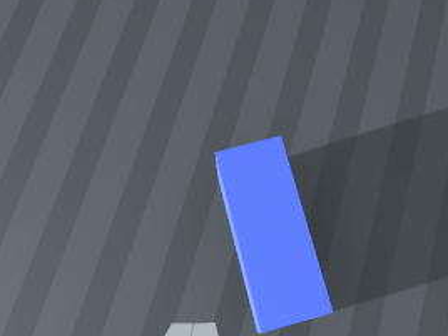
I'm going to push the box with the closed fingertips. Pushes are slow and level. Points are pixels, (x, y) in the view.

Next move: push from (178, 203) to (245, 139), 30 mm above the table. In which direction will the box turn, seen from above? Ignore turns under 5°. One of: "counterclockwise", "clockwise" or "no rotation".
clockwise
